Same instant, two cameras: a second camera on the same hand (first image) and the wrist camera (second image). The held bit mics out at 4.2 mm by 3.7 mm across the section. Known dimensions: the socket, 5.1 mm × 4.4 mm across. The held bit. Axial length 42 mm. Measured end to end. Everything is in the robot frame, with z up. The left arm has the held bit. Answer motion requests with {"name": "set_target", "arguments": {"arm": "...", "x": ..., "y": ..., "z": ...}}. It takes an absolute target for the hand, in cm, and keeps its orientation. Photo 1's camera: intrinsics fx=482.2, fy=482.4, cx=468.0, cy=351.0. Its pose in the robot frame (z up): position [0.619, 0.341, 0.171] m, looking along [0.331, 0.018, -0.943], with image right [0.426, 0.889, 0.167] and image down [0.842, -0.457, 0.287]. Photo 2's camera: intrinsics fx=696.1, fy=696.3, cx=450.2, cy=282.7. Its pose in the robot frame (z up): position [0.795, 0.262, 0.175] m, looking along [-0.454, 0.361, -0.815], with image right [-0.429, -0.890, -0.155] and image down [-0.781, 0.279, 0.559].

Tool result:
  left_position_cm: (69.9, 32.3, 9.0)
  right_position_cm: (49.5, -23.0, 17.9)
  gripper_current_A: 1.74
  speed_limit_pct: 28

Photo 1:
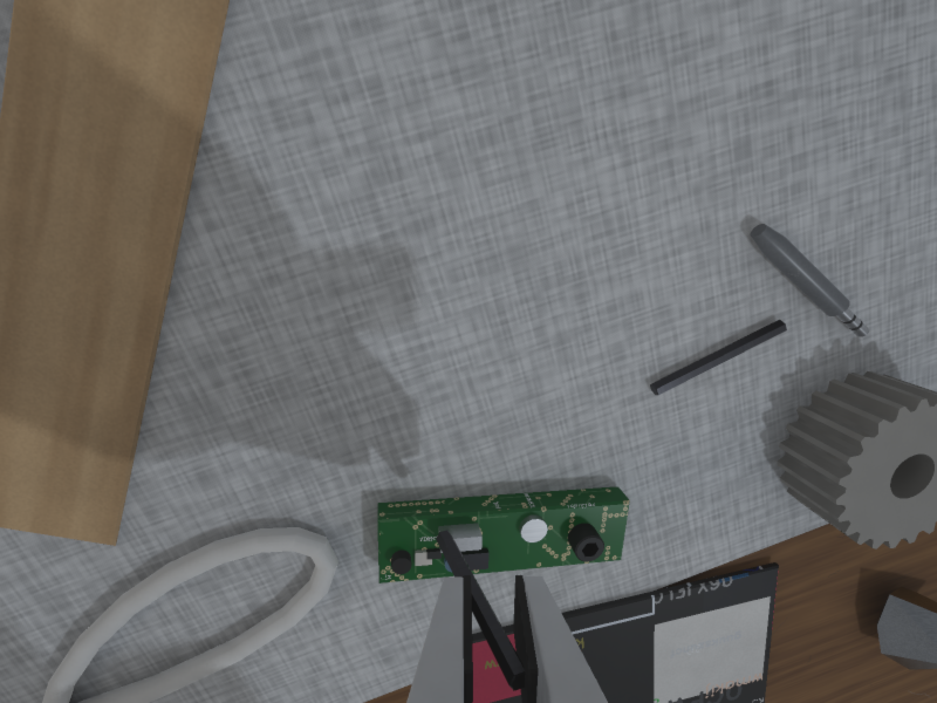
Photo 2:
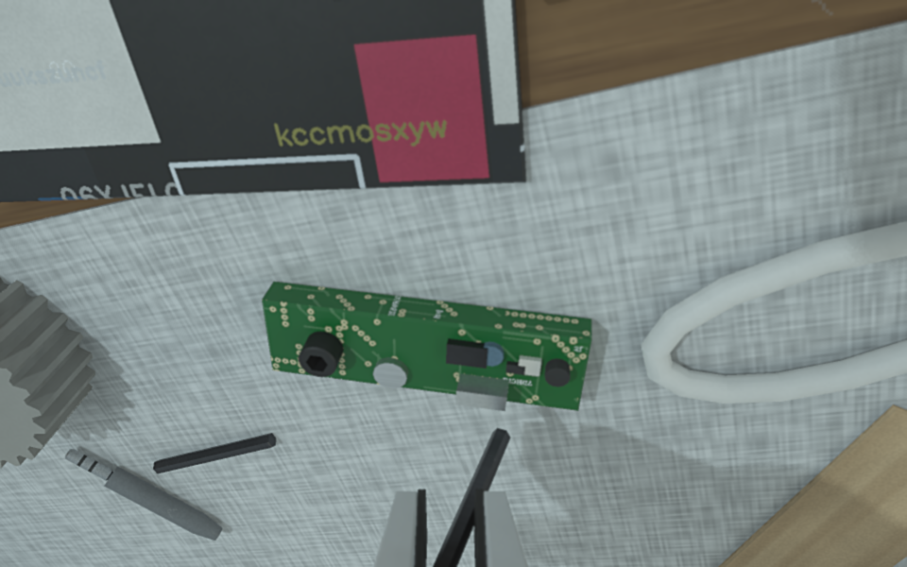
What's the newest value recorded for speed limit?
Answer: 28%
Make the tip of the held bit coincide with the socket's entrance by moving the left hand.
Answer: {"name": "set_target", "arguments": {"arm": "left", "x": 72.8, "y": 35.5, "z": 8.7}}
